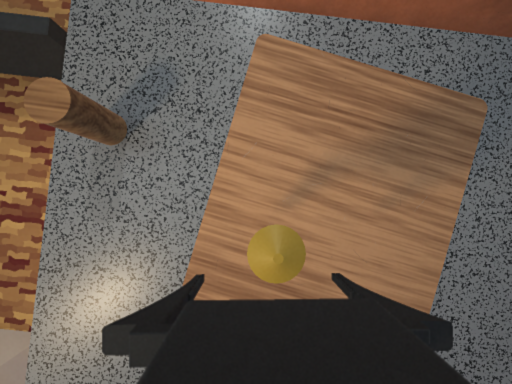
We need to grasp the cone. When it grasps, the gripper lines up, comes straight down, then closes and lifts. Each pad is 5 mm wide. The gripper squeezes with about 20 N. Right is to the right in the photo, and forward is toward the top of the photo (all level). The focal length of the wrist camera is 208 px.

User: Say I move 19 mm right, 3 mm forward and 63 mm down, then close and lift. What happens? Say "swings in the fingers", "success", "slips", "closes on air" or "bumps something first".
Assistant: slips

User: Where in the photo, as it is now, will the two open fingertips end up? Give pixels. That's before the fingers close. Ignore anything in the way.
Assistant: [237, 249] and [326, 248]

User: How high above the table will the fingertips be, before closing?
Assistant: 11 mm

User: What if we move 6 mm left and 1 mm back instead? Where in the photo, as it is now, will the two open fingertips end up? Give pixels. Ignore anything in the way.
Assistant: [196, 278] and [323, 277]

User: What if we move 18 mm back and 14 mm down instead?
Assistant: [208, 294] and [324, 292]

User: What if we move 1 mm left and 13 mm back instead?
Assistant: [202, 296] and [329, 294]

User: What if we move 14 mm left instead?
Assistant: [185, 277] and [312, 276]

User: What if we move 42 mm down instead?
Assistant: [215, 258] and [314, 257]

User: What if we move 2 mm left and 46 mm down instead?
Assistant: [214, 257] and [311, 256]

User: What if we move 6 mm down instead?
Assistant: [206, 274] and [328, 273]
